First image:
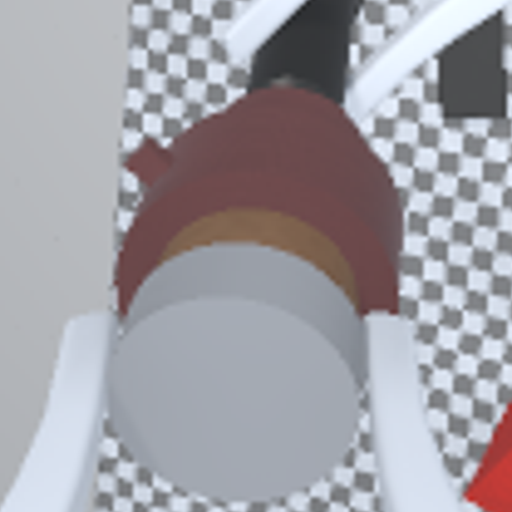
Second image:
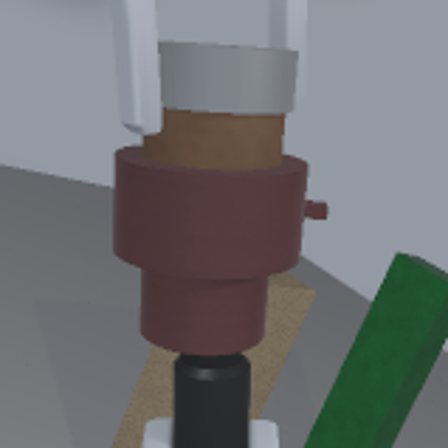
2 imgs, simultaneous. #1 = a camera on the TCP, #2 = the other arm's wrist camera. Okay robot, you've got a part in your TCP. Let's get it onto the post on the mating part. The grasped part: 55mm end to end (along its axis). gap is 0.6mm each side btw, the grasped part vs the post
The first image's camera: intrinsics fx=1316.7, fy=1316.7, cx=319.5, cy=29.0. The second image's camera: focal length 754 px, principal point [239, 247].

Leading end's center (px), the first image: [286, 159]
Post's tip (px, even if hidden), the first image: [289, 126]
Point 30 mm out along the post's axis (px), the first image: [266, 245]
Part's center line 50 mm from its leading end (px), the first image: [238, 374]
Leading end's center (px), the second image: [202, 330]
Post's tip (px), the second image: [212, 356]
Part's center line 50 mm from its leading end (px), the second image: [217, 74]
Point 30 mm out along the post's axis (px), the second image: [213, 208]
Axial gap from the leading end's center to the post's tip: 4.6 mm
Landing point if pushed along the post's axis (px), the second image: [202, 352]
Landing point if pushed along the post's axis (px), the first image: [289, 143]

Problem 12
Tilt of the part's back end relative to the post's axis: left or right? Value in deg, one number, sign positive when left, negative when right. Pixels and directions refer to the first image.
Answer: +1.2

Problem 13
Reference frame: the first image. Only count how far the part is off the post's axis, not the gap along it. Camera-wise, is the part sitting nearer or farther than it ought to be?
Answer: farther

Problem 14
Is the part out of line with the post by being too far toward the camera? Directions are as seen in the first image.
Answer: No
